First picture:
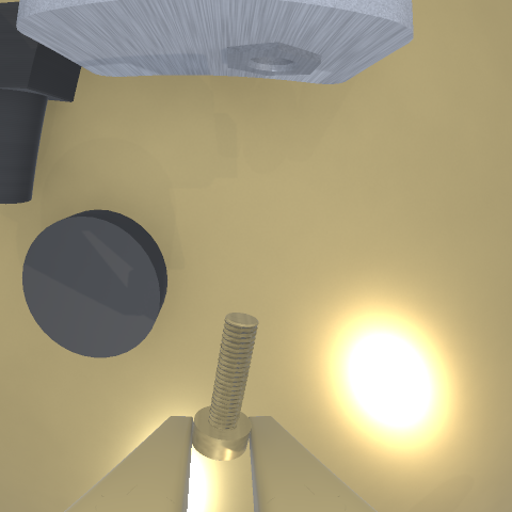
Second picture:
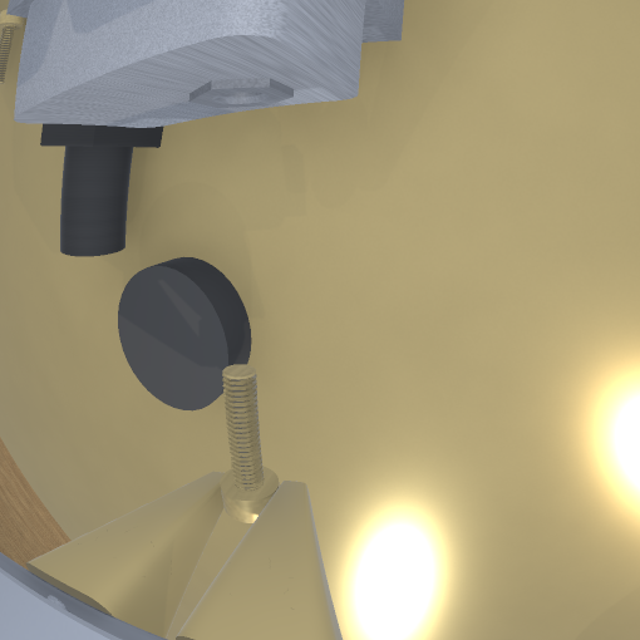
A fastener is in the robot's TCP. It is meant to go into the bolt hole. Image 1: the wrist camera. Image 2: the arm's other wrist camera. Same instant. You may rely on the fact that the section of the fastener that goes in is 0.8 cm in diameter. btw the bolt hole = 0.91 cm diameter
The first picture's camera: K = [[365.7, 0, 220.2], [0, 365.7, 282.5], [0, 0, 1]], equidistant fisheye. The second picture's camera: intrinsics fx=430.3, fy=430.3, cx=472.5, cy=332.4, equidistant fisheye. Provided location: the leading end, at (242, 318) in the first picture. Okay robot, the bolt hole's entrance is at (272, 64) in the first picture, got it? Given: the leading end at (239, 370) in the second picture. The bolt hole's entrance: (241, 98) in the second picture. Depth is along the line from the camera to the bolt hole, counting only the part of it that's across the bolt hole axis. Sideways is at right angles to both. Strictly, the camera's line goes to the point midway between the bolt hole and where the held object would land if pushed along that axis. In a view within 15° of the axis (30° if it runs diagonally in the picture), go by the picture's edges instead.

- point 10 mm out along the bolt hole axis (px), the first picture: (270, 109)
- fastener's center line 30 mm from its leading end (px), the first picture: (222, 422)
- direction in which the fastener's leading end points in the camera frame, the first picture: [0.14, -0.95, -0.27]
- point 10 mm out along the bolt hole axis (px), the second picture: (239, 147)
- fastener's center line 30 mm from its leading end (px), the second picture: (249, 482)
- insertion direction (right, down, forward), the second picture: [0.05, -0.94, -0.33]
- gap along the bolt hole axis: 56 mm
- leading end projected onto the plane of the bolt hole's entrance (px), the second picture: (224, 99)
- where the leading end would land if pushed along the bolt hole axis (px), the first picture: (257, 62)

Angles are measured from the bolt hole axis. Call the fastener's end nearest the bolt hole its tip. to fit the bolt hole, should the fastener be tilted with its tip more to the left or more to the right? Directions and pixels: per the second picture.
left

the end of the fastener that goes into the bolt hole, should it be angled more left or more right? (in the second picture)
left

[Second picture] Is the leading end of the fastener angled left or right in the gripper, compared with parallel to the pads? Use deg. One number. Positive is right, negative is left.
8
